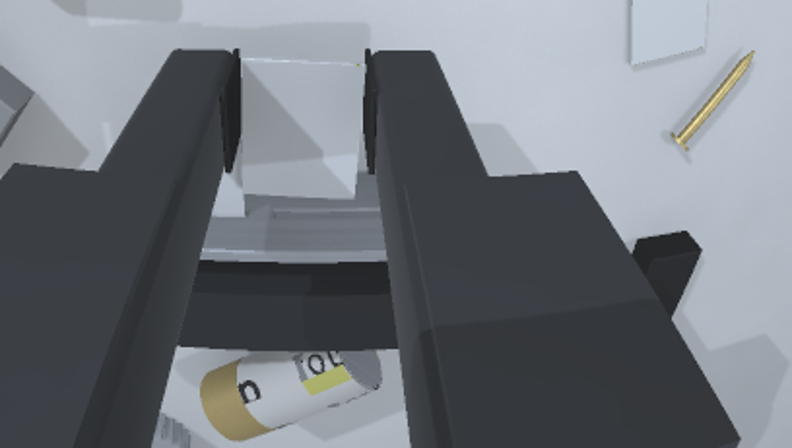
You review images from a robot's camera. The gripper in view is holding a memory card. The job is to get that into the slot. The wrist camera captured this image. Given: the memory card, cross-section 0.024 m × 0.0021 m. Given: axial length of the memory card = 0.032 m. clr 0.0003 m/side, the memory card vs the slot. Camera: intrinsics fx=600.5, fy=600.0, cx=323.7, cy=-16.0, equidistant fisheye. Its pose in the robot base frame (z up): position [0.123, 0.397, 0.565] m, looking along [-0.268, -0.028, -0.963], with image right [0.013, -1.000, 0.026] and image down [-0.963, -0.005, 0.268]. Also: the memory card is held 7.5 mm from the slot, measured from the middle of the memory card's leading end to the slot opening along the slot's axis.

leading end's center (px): (298, 194)
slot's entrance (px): (328, 213)
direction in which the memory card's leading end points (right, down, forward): [-0.05, 0.96, 0.27]
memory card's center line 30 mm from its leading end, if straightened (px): (297, 68)
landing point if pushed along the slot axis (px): (298, 221)

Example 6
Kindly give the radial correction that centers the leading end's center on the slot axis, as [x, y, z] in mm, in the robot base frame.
[0.0, -6.7, -3.1]

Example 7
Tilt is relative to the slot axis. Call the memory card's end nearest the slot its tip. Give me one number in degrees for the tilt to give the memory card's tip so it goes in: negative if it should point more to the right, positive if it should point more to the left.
-2°

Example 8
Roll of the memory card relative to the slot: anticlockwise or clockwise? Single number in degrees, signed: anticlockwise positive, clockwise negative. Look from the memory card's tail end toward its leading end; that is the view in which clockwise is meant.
-2

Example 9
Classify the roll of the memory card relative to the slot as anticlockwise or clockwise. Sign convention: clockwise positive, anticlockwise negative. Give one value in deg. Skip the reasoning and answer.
2

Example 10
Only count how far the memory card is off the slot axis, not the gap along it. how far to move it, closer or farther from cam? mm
farther, 3.2 mm

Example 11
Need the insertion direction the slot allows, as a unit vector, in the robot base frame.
[-1.00, 0.00, 0.00]

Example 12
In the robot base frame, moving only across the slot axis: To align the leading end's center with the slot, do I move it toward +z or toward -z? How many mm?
-z, 3.1 mm

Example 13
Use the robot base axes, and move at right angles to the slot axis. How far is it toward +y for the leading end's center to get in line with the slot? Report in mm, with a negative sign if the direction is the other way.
-6.7

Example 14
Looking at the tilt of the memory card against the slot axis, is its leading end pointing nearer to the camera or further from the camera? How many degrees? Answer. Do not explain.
0 degrees

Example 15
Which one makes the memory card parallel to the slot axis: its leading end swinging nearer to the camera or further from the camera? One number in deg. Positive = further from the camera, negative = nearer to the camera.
0

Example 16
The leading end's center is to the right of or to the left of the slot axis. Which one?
left

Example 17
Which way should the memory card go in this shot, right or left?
It should go right.
